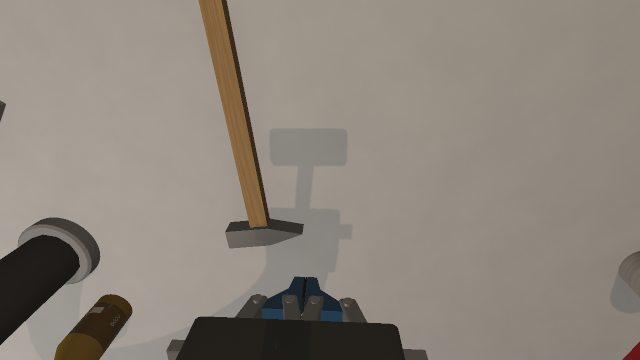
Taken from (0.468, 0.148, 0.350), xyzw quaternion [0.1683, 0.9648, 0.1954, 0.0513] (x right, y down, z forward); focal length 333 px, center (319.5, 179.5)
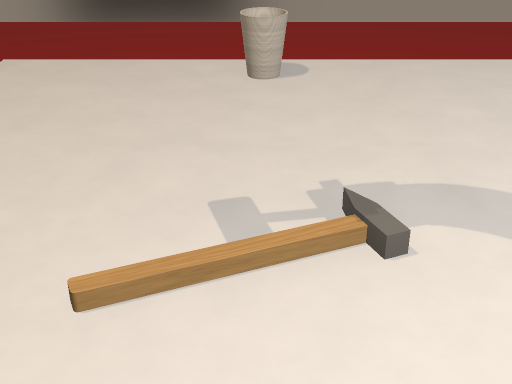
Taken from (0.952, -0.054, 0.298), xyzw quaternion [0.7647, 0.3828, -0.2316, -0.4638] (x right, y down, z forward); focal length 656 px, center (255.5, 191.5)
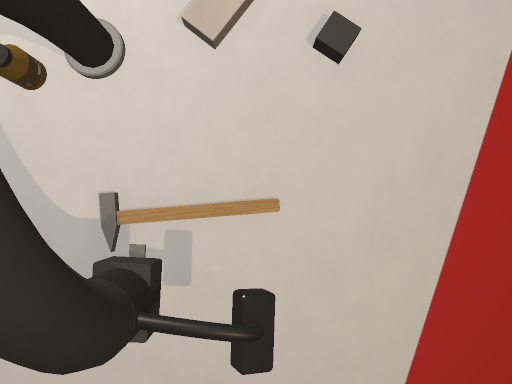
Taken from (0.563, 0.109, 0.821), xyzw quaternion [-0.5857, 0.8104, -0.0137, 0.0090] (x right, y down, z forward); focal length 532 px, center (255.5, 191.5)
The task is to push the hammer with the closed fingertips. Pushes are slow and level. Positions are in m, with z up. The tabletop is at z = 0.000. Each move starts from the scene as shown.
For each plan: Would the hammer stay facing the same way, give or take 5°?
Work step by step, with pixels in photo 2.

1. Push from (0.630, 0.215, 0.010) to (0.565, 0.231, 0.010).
Center of mass: (352, 229)
Path: (285, 272) to (251, 230)
Looking along the push, its line passes 0.080 m left of the center of mass.
Pushing on the left turns it clockwise.
Answer: No.

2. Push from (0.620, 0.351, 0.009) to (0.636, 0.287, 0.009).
Center of mass: (352, 229)
Path: (395, 216) to (357, 246)
Looking along the push, its line passes 0.015 m left of the center of mass.
Pushing on the left turns it clockwise.
Answer: No.

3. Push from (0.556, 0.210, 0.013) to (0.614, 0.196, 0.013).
Center of mass: (352, 229)
Path: (224, 230) to (252, 268)
Looking along the push, its line passes 0.102 m right of the center of mass.
Pushing on the right turns it counterclockwise.
Answer: No.
